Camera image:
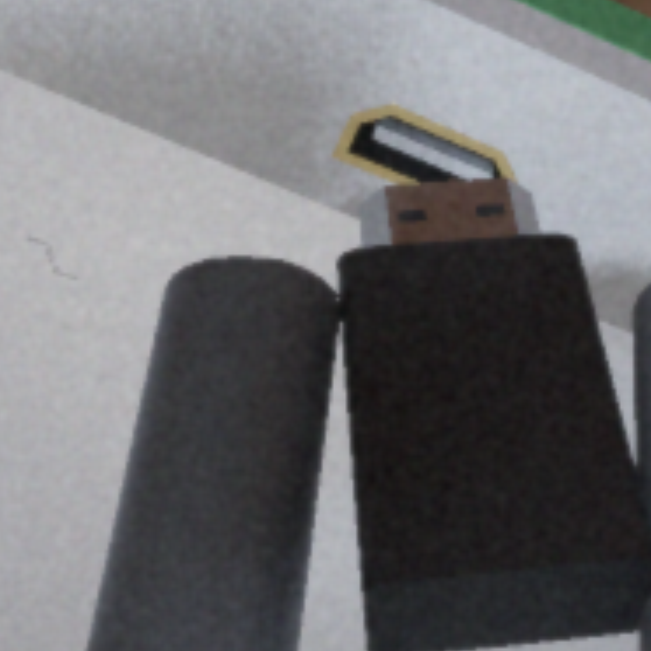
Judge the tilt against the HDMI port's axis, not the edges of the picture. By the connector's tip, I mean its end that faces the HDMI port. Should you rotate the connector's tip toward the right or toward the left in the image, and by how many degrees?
Toward the right, 9°
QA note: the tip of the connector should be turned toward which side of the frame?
Right
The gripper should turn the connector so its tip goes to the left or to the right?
So the tip goes to the right.
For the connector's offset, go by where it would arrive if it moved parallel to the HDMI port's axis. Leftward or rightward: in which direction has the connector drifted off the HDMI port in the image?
Rightward
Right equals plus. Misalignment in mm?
1 mm
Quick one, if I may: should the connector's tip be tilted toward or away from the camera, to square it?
Away
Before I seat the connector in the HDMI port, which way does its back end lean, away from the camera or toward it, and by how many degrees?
Away from the camera, by 14 degrees.
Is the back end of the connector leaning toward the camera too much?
No
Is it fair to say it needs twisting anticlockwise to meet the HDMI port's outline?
No
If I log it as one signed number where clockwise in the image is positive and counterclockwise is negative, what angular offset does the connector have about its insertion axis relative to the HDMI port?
-25°
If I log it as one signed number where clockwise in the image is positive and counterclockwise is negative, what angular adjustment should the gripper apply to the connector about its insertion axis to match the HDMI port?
25°
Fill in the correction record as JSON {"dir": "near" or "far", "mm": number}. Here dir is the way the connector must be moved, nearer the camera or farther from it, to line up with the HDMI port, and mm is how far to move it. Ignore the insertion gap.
{"dir": "far", "mm": 2}
